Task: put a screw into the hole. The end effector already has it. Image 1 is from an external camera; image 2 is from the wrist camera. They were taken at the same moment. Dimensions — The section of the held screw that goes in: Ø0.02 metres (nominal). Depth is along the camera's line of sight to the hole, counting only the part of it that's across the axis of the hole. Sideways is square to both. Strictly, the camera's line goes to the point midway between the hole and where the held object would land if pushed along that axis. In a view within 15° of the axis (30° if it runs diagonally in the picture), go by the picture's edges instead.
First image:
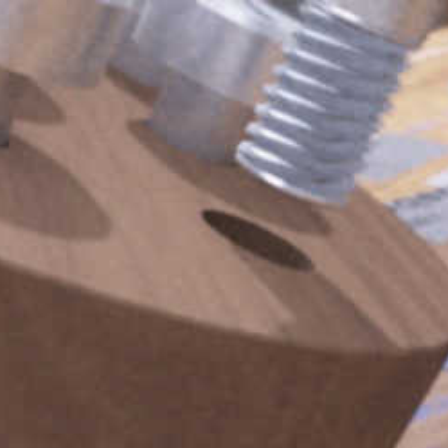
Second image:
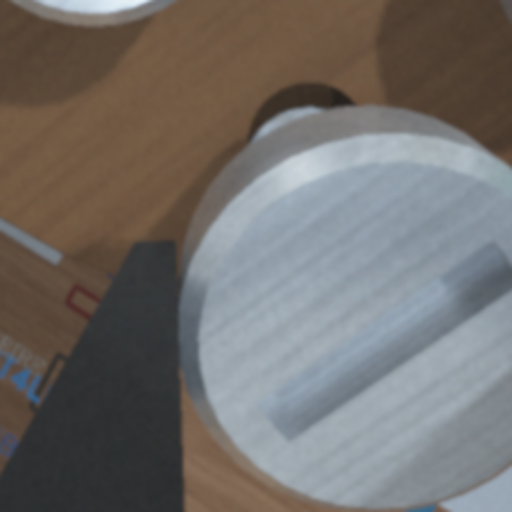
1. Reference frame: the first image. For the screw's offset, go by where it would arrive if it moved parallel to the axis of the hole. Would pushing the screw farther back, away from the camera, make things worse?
No

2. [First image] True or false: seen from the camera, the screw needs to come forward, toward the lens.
False

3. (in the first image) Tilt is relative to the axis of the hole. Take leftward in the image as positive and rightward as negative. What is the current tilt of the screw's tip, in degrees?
-3°

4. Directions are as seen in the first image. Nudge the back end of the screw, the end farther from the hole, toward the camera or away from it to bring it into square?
Away from it

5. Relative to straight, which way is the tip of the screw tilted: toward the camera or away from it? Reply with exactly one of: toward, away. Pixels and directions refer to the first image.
away

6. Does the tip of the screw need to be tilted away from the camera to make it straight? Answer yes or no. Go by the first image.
no
